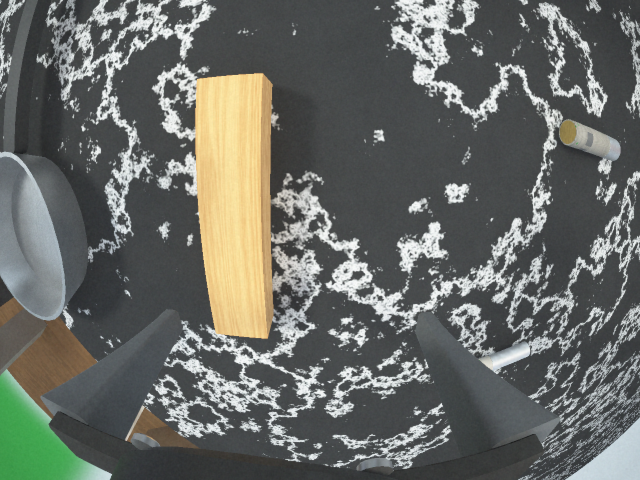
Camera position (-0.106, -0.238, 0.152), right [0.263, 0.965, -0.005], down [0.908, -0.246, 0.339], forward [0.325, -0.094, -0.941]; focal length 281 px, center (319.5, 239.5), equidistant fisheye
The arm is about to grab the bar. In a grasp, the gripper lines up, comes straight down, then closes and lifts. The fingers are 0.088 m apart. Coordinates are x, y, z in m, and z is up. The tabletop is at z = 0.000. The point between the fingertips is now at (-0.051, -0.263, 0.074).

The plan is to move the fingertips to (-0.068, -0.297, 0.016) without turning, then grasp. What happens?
It's held firmly, and lifts cleanly.

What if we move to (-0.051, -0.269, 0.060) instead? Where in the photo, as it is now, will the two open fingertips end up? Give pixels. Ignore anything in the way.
(183, 303) and (393, 306)

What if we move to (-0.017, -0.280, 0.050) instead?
(203, 350) and (375, 355)

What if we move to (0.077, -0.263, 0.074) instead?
(289, 469) and (424, 461)

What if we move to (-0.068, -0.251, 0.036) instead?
(221, 237) and (413, 235)

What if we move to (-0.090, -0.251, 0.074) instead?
(160, 215) and (438, 211)

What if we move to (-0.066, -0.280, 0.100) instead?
(91, 330) and (377, 354)

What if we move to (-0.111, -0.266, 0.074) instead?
(110, 171) and (377, 154)

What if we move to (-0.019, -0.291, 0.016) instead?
(205, 313) and (347, 317)
